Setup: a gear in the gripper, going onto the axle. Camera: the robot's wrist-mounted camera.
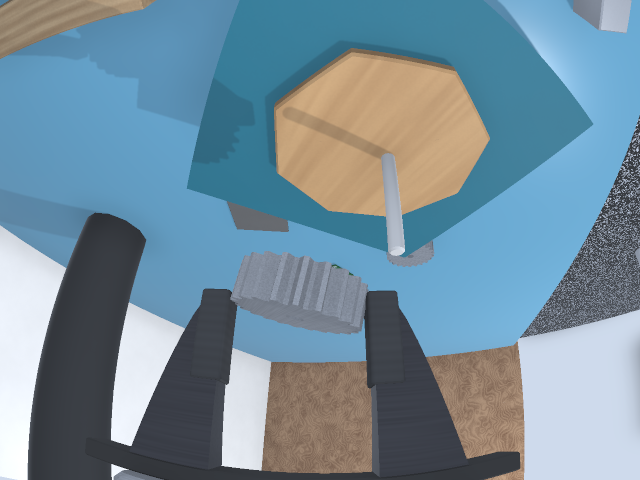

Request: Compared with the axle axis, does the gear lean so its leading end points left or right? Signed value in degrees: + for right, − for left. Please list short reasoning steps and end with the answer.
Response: Leading end at (304, 278)
10 mm back along its center line: (297, 307)
If it were straight, that would be at (302, 307)
The difference has a component of 5.0 px left
At about 3.08 px/mm, that's 5.0 / 3.08 = 1.6 mm
Its rear end leans asin(1.6 / 10) = 9° that way, so its leading end points right
So: 9

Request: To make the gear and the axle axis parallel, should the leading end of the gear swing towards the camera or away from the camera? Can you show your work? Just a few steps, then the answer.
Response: Leading end at (304, 278)
10 mm back along its center line: (297, 307)
If it were straight, that would be at (302, 307)
The difference has a component of 1.1 px away from the camera
At about 1.1 px/mm, that's 1.1 / 1.1 = 1.0 mm
Its rear end leans asin(1.0 / 10) = 6° that way, so its leading end points towards the camera
So: Away

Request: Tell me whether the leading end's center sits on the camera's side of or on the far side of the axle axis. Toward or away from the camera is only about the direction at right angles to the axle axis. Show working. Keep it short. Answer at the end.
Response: Leading end at (304, 278), axle at (396, 252)
Gap along the axis ≈ 5.2 mm
Pushed straight on, it lands at (305, 264)
Its miss has a component of 13.1 px away from the camera
Scale that way ≈ 1.44 px/mm
Offset = 13.1 / 1.44 = 9.1 mm
So: Far side
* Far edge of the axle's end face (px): (396, 255)
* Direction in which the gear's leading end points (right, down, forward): [0.21, -0.89, 0.40]
